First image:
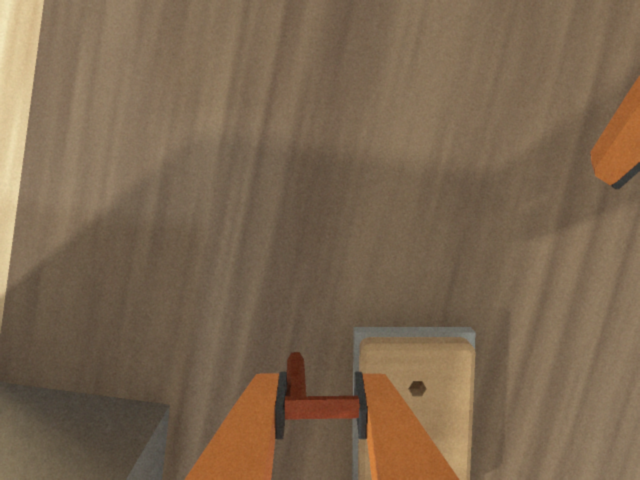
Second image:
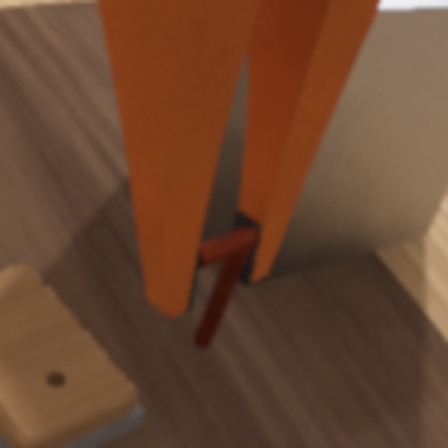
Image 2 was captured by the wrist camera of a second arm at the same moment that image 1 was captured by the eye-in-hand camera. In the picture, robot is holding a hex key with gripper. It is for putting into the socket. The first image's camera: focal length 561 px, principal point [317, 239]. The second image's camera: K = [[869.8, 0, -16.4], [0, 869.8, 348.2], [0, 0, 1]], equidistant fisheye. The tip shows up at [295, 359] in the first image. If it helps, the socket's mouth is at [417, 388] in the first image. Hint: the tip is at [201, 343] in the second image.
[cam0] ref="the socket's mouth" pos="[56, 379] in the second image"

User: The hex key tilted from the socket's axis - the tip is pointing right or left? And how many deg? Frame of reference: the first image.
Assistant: Left, 3.3°
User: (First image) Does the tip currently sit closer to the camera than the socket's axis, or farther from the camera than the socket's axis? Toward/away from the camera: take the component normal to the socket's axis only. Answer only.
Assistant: Closer
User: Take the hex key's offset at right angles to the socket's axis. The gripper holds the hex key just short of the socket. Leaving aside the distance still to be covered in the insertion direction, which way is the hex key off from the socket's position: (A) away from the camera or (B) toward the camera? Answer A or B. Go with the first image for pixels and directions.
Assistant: B
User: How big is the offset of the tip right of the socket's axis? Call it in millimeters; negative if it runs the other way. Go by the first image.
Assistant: -31.8
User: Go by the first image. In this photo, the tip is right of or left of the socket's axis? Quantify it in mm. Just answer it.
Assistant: Left, 31.8 mm
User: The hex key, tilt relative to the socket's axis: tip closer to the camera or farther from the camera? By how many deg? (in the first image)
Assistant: Farther, 4.7°
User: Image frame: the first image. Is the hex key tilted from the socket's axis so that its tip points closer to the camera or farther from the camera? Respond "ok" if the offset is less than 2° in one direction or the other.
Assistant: Farther
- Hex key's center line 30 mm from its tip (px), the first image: [296, 396]
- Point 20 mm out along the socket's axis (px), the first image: [431, 422]
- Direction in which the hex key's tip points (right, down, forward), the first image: [-0.04, -0.06, 1.00]
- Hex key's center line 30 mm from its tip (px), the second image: [234, 260]
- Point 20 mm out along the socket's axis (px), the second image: [65, 320]
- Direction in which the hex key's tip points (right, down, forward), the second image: [-0.05, 0.59, 0.81]
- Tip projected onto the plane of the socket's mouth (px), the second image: [196, 358]
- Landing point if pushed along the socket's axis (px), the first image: [296, 352]
